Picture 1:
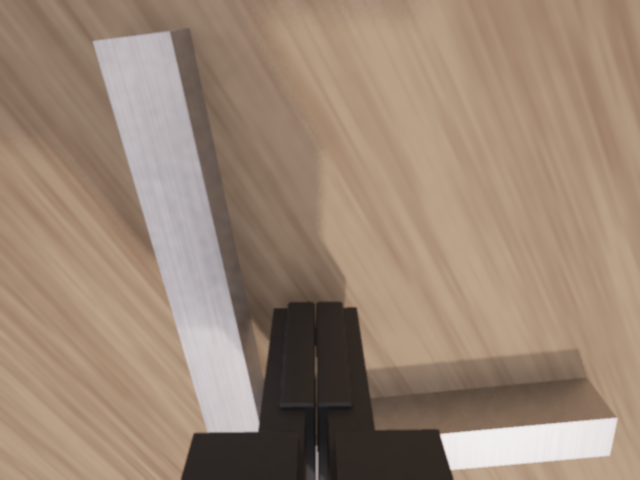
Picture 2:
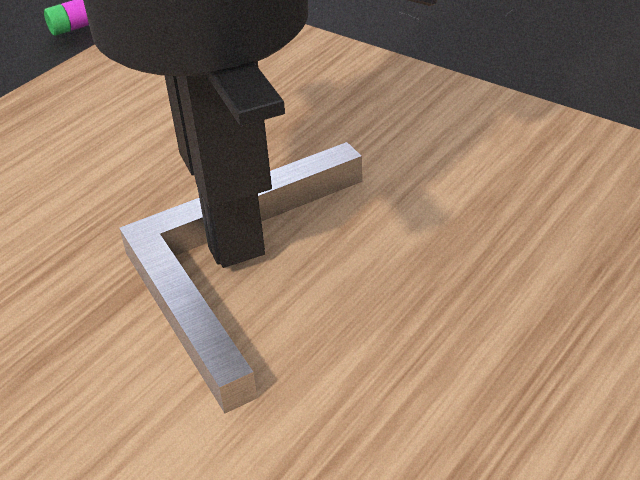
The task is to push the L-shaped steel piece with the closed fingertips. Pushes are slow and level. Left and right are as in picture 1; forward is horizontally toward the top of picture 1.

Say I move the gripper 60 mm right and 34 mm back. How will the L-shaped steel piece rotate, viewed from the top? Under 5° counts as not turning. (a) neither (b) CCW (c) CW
c

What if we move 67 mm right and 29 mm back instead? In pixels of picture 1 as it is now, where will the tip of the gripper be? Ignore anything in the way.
(532, 413)

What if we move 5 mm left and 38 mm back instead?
(299, 436)
